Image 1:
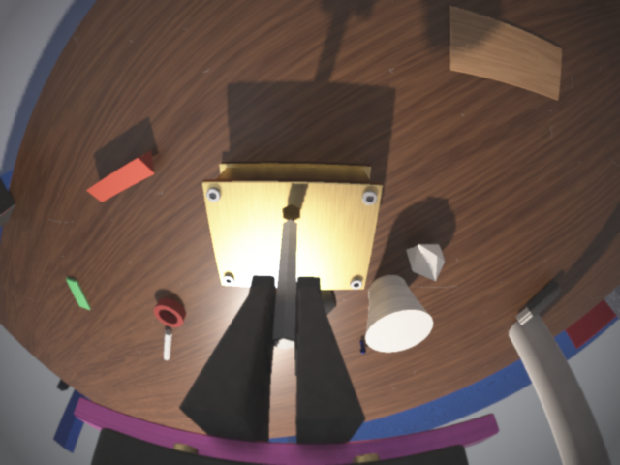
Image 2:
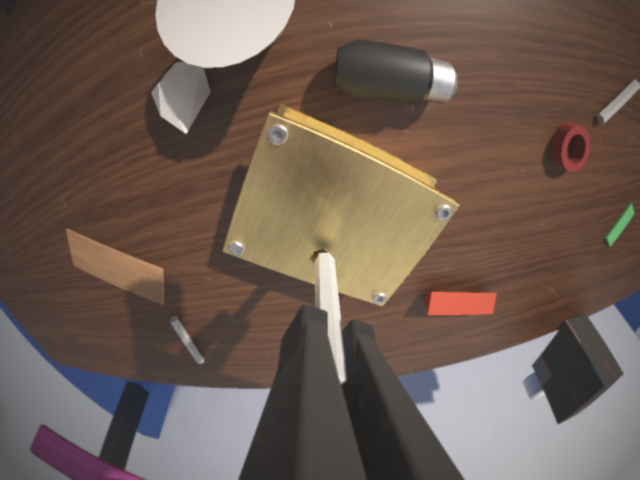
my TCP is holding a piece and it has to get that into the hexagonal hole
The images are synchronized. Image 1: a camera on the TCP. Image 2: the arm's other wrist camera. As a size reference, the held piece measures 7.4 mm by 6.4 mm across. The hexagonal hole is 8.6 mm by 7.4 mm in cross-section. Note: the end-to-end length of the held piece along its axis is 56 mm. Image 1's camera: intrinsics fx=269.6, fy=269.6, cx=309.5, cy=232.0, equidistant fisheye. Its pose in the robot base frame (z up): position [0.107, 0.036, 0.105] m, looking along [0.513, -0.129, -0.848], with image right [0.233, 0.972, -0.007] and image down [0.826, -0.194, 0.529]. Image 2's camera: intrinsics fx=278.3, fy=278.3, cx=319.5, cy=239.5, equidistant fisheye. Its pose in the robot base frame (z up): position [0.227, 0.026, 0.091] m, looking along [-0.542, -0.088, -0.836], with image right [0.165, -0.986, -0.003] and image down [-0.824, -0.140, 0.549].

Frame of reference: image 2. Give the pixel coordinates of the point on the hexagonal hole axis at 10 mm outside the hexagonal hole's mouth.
(320, 273)
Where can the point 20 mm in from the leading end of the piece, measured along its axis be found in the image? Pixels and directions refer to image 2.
(326, 290)
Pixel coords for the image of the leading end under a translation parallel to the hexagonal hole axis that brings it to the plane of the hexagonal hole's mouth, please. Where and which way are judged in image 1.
(291, 220)
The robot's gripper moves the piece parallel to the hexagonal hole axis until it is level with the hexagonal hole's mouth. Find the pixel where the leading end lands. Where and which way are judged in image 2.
(324, 252)
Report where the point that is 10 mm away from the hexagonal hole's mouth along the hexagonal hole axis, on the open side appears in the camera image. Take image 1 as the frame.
(289, 225)
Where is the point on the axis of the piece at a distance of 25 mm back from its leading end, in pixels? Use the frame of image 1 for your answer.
(287, 267)
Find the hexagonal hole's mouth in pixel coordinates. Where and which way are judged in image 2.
(320, 258)
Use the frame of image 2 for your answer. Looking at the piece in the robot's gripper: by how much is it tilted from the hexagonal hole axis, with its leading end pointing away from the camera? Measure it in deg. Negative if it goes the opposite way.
6
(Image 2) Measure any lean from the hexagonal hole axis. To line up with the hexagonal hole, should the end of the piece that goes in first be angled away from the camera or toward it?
toward
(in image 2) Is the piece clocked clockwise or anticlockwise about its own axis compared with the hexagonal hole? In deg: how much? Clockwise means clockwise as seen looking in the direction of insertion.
1 deg clockwise
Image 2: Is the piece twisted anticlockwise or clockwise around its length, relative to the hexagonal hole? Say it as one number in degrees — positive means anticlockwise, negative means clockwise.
-1
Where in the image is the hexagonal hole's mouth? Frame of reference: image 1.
(291, 213)
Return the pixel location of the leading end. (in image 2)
(324, 259)
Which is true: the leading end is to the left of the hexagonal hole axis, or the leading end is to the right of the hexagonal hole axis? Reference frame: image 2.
right
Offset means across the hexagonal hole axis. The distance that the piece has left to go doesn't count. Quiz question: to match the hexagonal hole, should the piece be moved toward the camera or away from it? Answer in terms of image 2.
Away from it
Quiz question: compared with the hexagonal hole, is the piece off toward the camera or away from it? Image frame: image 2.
Toward it
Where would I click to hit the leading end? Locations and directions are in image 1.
(290, 225)
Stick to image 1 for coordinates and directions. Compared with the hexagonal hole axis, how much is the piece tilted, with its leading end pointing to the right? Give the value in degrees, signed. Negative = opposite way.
-3
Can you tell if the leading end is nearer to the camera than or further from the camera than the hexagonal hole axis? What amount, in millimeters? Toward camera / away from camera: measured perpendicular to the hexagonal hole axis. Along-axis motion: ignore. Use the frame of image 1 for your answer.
3 mm further
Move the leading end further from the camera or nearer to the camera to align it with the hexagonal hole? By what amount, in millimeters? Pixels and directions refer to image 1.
3 mm nearer
